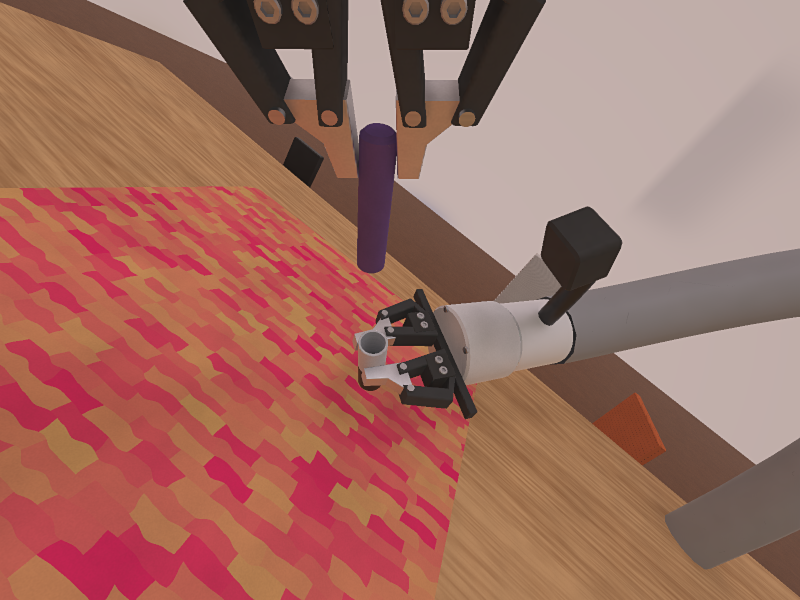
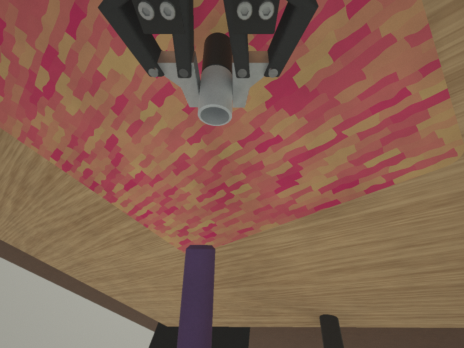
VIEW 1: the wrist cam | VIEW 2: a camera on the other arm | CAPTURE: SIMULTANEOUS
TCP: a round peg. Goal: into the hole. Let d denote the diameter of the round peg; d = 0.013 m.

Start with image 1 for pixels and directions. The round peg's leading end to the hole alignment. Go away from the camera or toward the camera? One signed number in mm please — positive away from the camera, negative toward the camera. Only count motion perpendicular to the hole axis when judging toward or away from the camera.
-2.2
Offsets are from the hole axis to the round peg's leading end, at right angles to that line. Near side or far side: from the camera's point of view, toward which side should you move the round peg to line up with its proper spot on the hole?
Near side
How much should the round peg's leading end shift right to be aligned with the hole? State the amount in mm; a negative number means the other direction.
+3.7
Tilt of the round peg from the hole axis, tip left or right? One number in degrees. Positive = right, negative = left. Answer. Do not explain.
-1
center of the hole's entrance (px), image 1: (373, 342)
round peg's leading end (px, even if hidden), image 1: (370, 265)
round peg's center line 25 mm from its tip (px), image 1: (373, 223)
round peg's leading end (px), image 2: (201, 244)
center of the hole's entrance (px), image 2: (214, 116)
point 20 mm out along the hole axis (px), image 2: (213, 149)
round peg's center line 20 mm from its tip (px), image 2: (197, 296)
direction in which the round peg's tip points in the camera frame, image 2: [0.01, -0.94, 0.35]
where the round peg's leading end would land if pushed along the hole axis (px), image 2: (209, 119)
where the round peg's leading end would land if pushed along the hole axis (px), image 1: (367, 339)
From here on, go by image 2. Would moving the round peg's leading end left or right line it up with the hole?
right
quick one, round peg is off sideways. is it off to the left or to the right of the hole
to the left
